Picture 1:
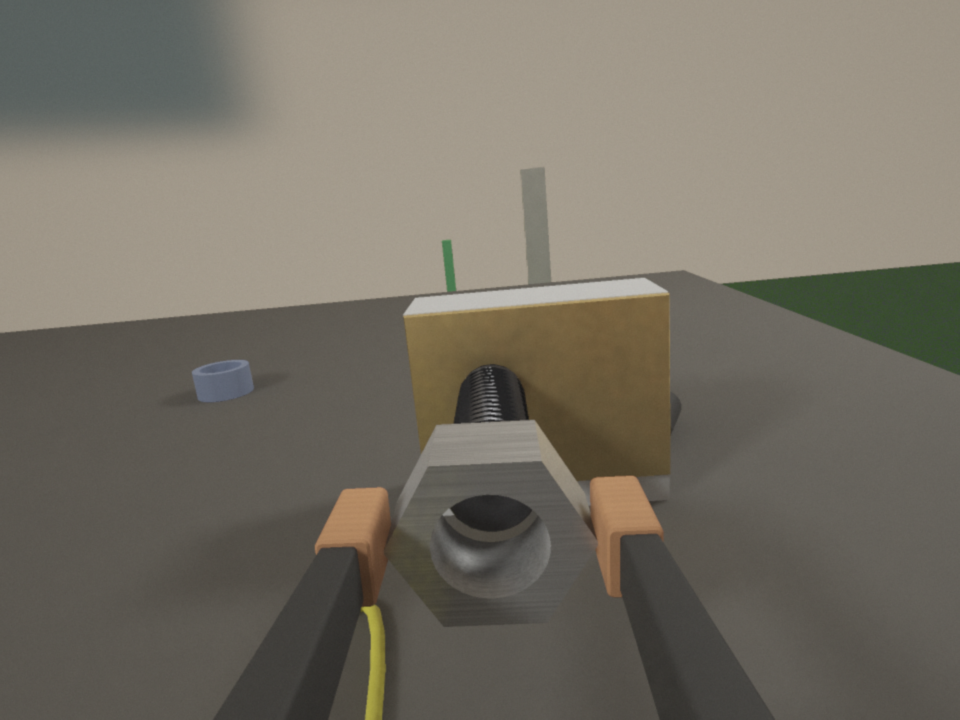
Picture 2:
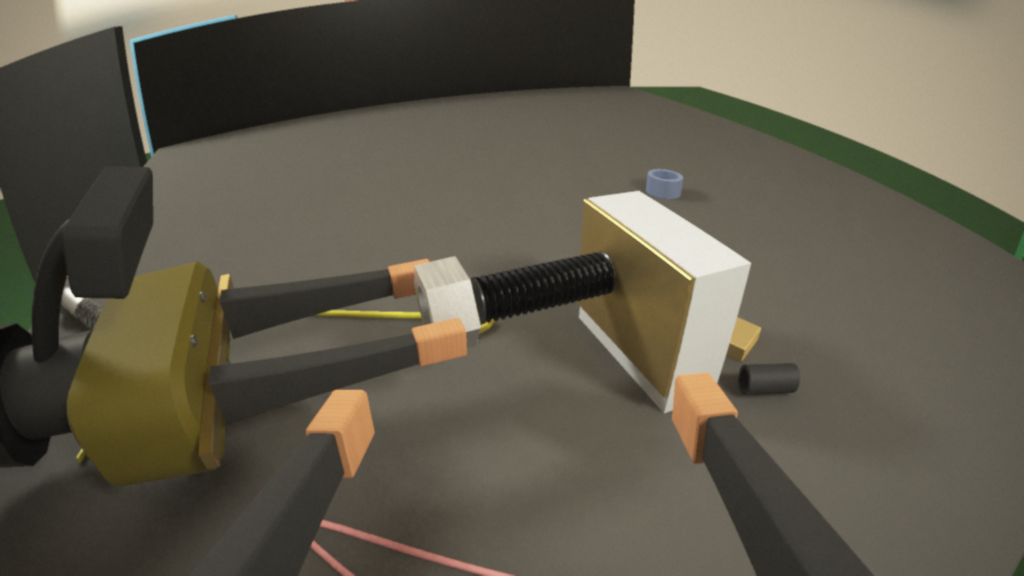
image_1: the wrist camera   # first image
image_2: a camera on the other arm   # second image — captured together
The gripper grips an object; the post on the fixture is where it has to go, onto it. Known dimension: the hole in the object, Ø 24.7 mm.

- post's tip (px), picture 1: [491, 491]
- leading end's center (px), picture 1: [490, 496]
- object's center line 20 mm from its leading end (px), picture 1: [490, 546]
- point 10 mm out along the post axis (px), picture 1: [491, 512]
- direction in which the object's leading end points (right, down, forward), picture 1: [0.02, -0.31, 0.95]
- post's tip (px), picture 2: [475, 301]
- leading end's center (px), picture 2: [465, 301]
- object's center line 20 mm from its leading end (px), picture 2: [425, 311]
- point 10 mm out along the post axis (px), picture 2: [455, 305]
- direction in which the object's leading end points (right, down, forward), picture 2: [0.92, -0.23, 0.30]
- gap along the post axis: 4.6 mm
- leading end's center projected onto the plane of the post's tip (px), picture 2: [474, 299]
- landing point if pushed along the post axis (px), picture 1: [490, 487]

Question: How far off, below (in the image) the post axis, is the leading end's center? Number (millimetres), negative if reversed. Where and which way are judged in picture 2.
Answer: -1.0

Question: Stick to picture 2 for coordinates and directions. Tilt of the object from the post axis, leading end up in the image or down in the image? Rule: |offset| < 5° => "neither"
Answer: neither

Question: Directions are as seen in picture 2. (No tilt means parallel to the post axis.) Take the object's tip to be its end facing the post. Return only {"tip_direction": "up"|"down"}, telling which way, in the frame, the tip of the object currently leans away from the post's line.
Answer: {"tip_direction": "up"}

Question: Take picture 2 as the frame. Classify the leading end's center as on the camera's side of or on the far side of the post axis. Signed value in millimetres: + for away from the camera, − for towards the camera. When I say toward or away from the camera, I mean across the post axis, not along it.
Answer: -0.5
